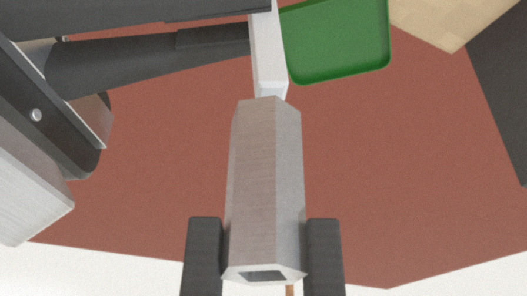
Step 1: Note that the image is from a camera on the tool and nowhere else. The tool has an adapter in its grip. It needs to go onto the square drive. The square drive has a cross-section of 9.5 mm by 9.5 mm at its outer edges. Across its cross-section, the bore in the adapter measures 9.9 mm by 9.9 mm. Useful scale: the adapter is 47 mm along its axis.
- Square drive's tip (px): (271,95)
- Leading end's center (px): (265,116)
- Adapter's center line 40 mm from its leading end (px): (263,248)
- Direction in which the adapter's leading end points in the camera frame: [0.01, -0.84, 0.54]
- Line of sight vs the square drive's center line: 50°
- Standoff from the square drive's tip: 7.4 mm
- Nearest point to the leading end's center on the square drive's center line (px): (274,114)
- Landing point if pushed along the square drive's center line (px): (263,97)
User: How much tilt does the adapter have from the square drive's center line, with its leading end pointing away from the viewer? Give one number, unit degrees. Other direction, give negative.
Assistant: 1
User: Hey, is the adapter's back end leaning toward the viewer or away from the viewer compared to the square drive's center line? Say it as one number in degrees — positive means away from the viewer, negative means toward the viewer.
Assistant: -1
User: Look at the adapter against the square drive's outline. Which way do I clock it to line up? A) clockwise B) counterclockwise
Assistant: A
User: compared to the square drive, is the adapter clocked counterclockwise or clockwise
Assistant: counterclockwise
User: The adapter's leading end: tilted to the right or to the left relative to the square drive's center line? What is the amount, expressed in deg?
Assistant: Right, 5°
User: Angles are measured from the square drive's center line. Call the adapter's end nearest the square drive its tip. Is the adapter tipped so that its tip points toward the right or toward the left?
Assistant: Its tip points toward the right.
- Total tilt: 5°
